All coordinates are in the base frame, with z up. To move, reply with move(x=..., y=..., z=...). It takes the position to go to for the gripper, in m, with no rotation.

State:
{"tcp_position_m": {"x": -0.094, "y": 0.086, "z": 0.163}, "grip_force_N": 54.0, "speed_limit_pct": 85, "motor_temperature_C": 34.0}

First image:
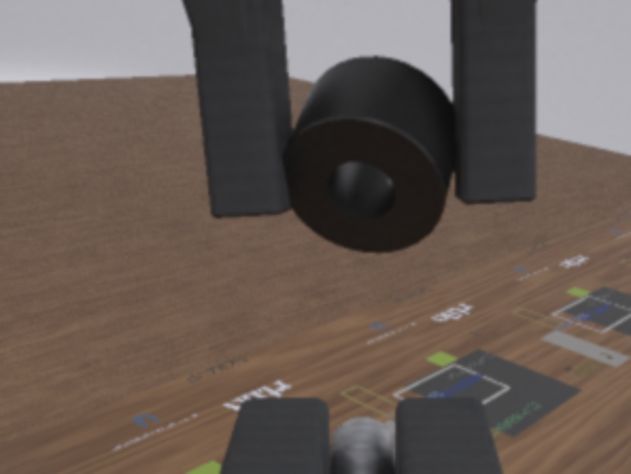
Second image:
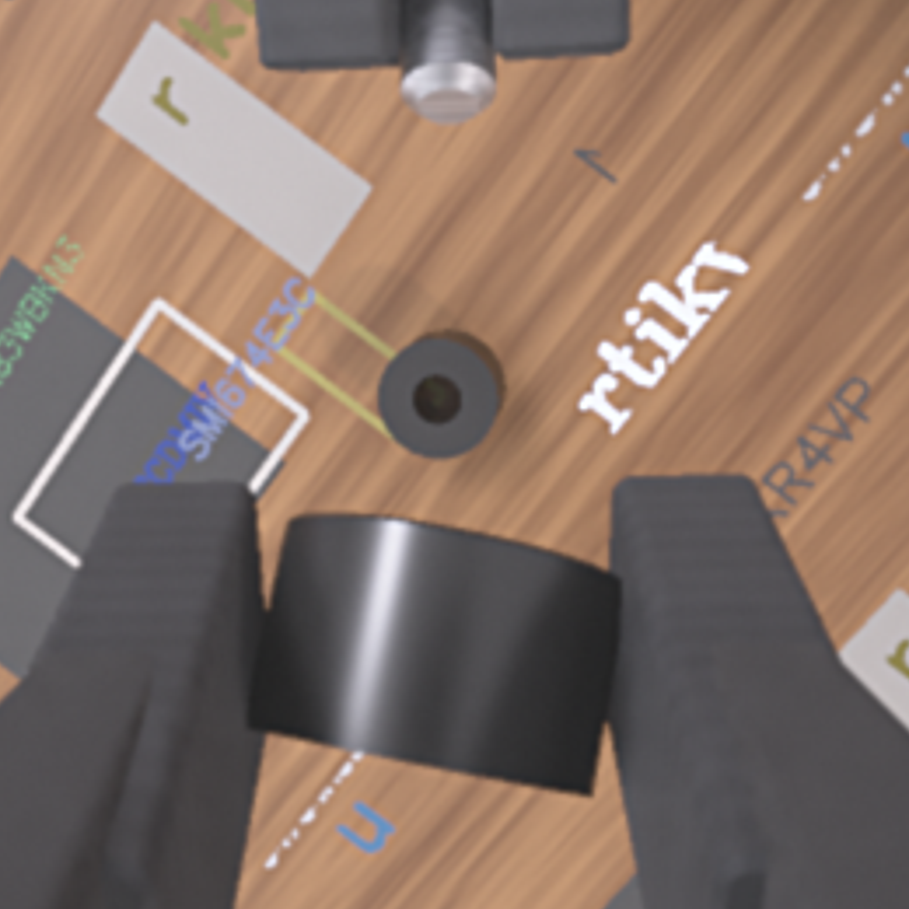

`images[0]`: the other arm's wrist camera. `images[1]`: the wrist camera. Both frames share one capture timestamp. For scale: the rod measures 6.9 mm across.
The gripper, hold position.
move(x=-0.094, y=0.086, z=0.163)
